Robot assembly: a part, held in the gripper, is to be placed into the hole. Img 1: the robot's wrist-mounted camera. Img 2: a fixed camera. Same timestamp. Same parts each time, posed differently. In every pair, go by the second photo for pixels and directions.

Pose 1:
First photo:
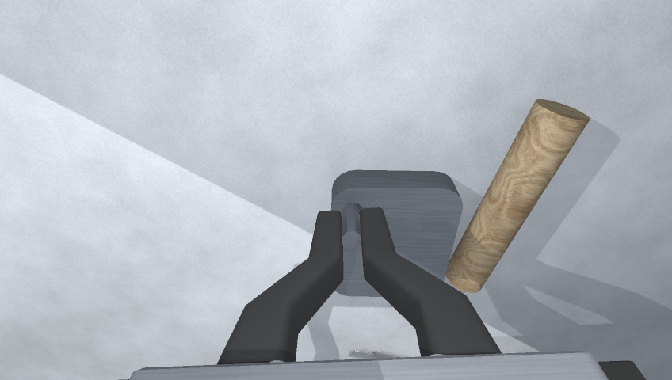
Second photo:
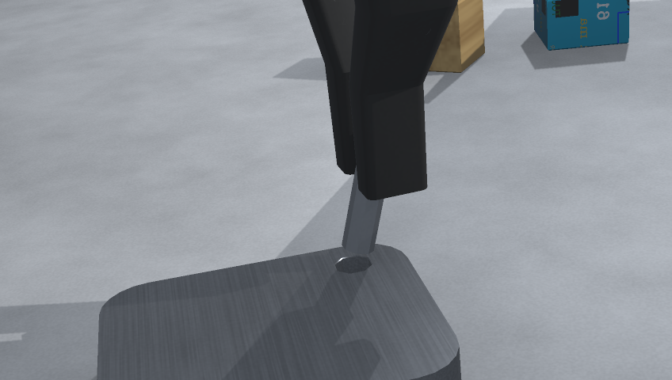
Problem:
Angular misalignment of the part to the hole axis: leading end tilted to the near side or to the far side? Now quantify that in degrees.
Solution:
Near side, 4.1°

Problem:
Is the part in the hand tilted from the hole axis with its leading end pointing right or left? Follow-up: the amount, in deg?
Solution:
Left, 15.5°

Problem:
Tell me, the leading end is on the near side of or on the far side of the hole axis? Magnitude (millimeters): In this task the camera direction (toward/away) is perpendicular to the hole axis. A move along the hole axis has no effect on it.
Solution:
Far side, 1.7 mm
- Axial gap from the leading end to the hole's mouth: 3.2 mm

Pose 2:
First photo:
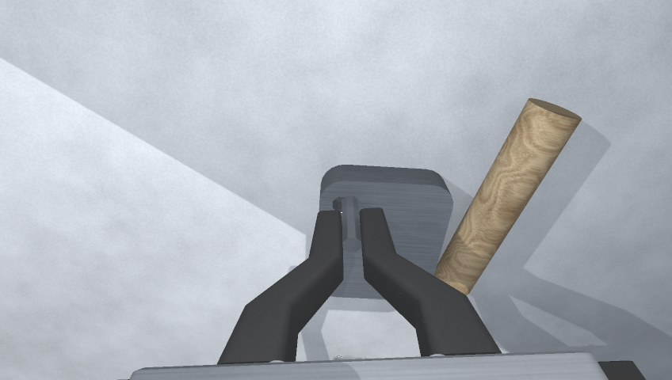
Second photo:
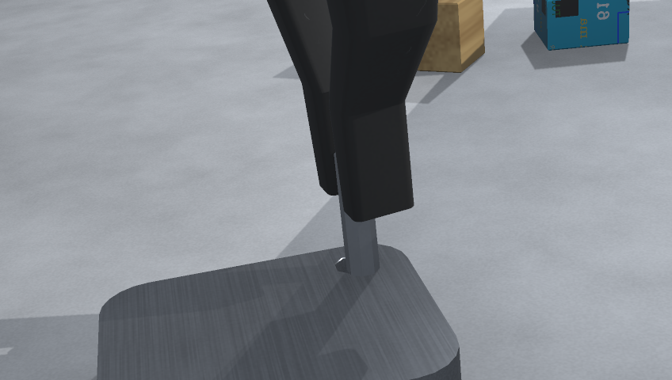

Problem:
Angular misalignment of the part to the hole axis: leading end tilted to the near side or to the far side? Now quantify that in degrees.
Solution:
0.0°

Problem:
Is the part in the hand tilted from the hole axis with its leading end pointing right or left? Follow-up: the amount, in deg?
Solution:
0.0°

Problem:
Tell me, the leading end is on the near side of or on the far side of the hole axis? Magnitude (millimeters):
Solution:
Near side, 3.0 mm
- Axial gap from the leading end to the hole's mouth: 0.2 mm
